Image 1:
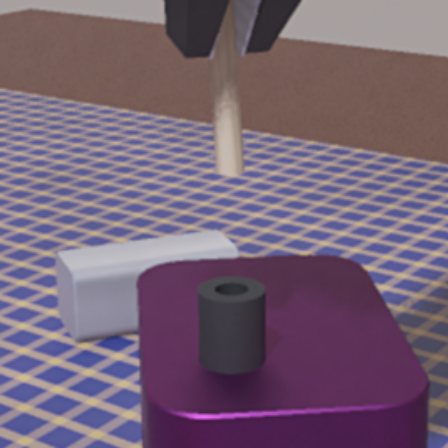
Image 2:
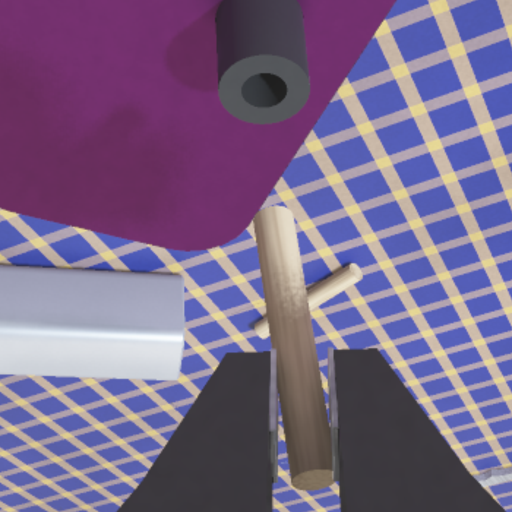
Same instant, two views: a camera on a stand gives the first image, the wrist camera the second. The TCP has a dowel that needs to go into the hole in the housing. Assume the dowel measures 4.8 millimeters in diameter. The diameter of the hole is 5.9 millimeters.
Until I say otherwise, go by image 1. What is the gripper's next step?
Swing the dowel's tail end 3.4° right, pivoting on its tip. Then slide it straight in.
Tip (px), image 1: (230, 170)
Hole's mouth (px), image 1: (231, 289)
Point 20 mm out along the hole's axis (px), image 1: (230, 178)
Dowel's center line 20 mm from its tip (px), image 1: (222, 54)
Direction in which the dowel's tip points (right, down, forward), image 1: [0.07, 0.94, 0.32]
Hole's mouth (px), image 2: (264, 90)
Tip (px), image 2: (273, 219)
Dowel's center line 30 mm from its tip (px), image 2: (308, 441)
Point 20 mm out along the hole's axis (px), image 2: (272, 210)
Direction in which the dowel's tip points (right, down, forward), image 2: [-0.14, -0.85, 0.51]
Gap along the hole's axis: 21 mm
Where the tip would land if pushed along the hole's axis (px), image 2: (264, 90)
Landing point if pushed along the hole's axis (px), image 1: (231, 289)
